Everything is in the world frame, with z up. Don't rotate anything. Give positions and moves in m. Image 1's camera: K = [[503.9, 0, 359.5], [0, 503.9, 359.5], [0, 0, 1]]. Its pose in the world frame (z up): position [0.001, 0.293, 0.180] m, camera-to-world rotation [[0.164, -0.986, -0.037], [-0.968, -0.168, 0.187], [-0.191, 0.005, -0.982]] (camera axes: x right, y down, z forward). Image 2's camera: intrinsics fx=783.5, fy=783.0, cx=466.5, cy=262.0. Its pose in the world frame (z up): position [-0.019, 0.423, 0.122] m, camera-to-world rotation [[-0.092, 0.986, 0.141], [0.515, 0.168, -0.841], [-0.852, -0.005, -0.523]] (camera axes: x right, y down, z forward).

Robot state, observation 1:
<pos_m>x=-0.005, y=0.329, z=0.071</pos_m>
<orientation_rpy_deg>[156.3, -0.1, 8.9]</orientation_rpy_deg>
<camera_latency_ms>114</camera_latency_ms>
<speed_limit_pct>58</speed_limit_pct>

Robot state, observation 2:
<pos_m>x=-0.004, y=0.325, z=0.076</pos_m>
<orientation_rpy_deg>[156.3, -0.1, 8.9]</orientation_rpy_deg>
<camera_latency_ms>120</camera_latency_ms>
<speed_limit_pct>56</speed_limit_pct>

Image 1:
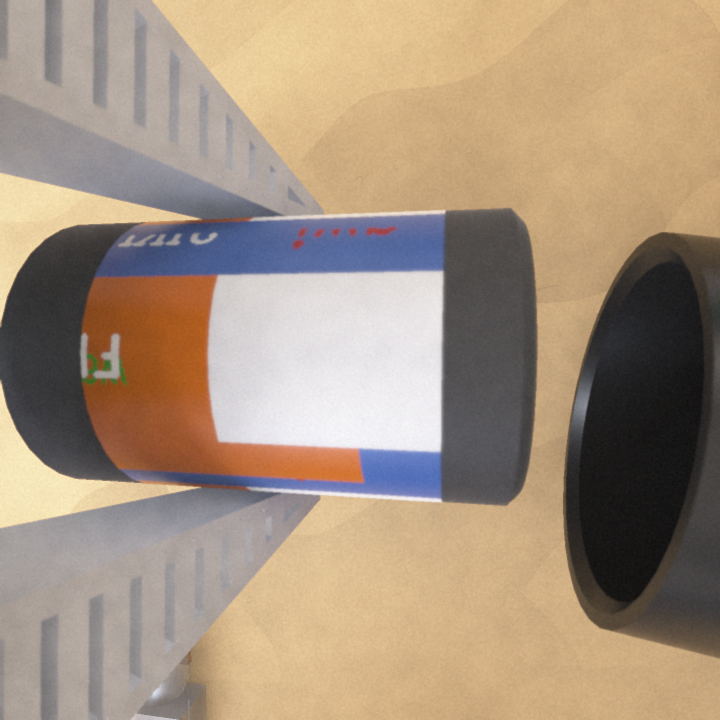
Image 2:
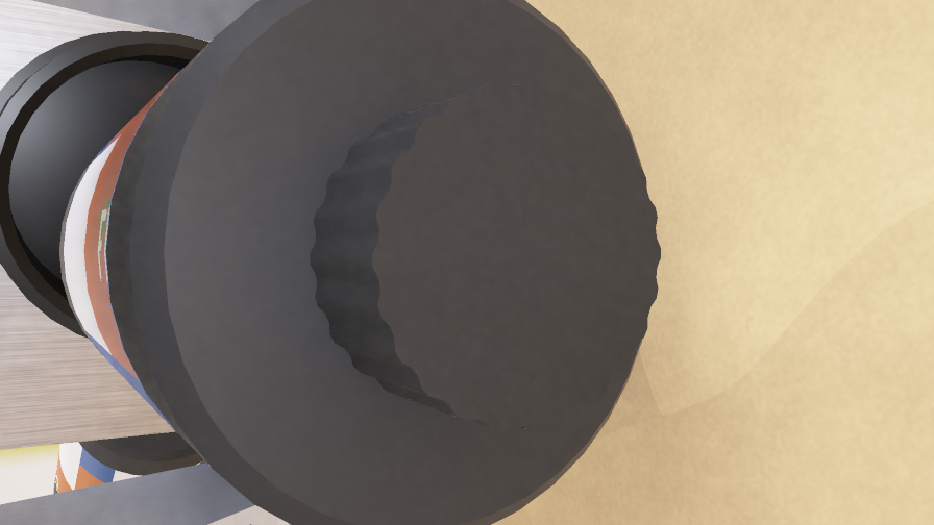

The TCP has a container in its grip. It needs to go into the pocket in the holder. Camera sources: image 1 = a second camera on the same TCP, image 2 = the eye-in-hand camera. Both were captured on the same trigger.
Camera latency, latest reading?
120 ms
